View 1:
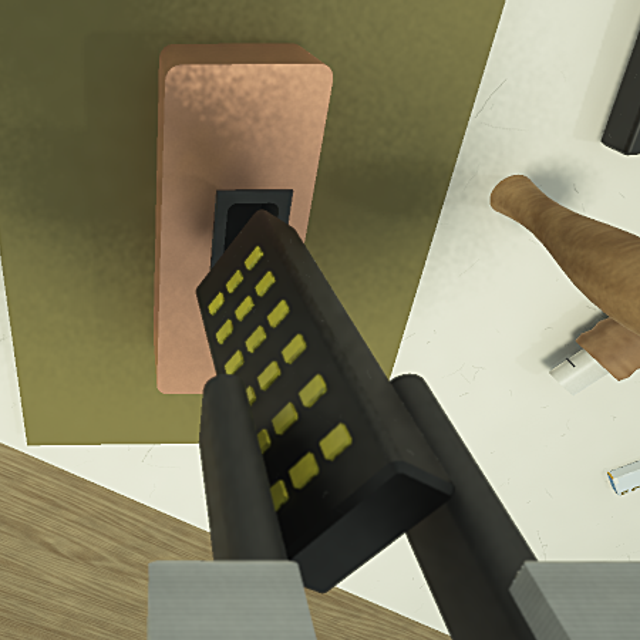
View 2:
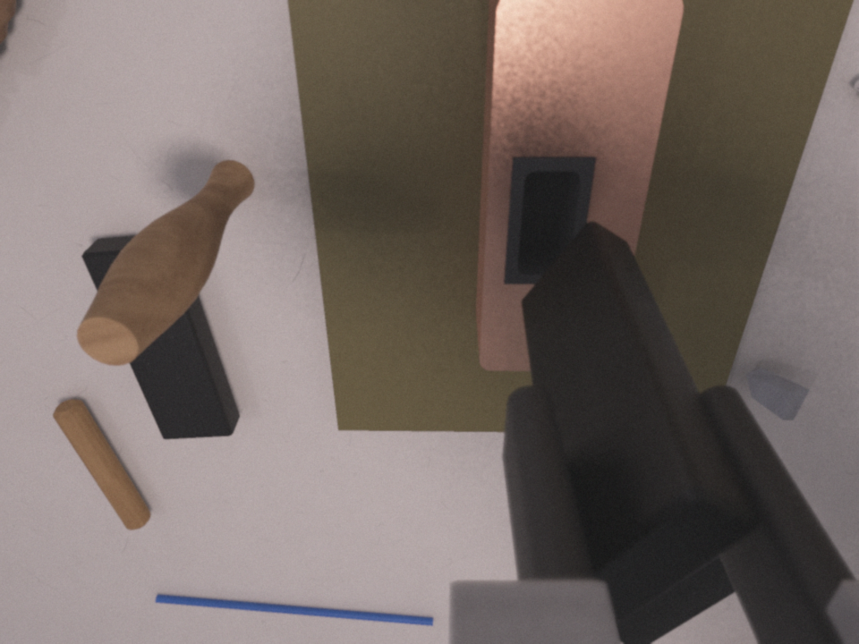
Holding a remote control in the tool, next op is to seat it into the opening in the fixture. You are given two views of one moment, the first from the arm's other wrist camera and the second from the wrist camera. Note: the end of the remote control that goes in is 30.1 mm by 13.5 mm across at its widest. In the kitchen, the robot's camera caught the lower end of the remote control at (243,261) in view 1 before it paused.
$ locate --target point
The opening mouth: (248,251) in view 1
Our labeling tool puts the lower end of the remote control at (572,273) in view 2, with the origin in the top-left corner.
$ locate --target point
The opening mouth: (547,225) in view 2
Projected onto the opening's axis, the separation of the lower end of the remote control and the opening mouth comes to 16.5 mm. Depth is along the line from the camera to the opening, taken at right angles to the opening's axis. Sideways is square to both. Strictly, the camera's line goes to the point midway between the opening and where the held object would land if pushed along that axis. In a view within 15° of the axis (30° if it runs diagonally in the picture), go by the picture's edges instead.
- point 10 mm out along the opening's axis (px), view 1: (254,268)
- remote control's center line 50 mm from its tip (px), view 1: (292,379)
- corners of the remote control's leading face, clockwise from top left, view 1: (259,210), (292,230), (229,306), (197,289)
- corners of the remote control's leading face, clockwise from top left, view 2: (590,222), (624,244), (556,319), (523,300)
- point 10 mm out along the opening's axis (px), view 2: (552,241)
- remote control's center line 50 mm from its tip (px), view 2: (608,398)
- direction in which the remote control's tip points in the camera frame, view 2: [0.05, -0.55, 0.83]
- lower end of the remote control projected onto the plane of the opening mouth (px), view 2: (562,245)
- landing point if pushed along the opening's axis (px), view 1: (234,234)
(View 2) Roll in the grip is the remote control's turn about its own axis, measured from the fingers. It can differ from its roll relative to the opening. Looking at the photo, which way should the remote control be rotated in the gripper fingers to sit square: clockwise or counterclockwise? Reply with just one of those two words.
counterclockwise
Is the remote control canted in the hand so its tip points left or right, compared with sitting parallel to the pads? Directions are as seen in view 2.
right
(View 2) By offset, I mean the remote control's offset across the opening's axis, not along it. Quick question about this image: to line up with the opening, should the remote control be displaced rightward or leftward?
It should be displaced leftward.
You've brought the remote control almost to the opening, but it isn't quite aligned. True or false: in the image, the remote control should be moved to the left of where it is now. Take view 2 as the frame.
True
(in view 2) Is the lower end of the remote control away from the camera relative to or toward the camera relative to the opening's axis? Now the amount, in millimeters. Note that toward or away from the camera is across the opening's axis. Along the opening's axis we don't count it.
away, 7.4 mm
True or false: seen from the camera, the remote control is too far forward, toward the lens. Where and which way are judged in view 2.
False
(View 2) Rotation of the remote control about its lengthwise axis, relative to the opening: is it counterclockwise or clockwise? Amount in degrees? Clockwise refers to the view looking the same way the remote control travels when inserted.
clockwise, 32 deg
